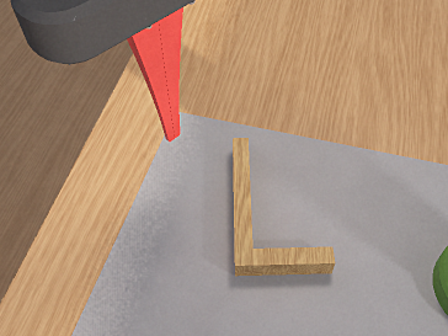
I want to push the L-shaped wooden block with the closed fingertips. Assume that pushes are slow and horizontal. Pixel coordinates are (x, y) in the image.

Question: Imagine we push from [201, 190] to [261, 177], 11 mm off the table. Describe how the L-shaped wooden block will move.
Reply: It slides, and turns clockwise by about 20° (seen from above).
